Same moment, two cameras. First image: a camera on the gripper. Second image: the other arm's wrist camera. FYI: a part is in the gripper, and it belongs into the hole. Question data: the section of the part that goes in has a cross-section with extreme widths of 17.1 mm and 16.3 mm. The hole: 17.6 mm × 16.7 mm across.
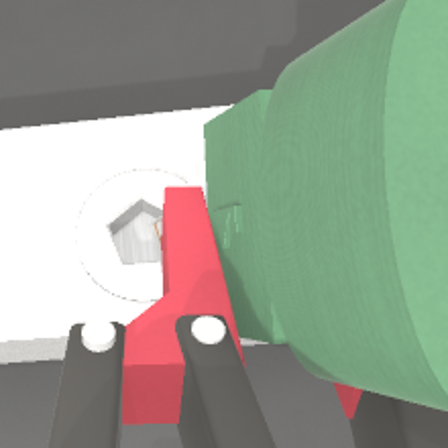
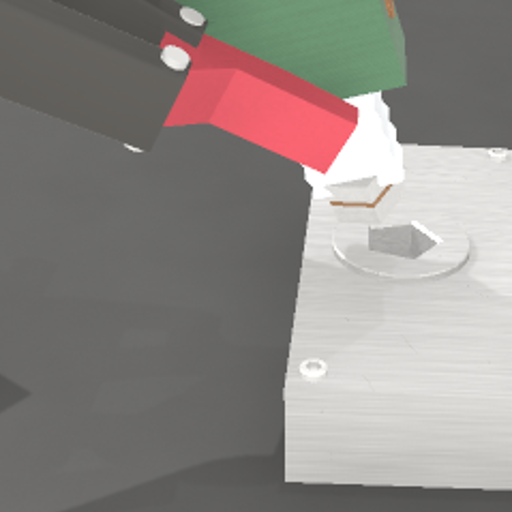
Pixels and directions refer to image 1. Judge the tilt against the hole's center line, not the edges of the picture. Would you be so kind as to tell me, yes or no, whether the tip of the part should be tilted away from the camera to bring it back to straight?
No
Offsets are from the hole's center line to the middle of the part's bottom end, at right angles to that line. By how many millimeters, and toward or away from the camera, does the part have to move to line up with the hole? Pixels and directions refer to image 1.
8.2 mm away from the camera.
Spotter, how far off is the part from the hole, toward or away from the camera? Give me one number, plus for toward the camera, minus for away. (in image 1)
+8.2 mm
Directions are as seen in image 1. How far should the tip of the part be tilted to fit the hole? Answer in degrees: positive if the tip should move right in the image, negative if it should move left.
+17°
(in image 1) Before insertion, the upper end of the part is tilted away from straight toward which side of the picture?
Right
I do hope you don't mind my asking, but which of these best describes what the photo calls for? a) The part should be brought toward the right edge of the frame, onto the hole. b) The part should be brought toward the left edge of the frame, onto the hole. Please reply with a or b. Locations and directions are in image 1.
b
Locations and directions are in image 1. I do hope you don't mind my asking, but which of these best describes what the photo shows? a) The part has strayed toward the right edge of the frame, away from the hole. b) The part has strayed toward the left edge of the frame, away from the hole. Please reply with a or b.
a
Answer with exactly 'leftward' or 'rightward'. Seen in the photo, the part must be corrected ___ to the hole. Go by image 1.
leftward
